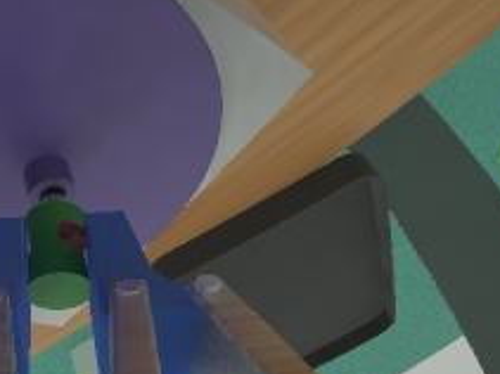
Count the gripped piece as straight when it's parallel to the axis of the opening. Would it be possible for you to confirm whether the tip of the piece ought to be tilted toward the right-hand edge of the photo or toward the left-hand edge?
It ought to be tilted toward the left-hand edge.
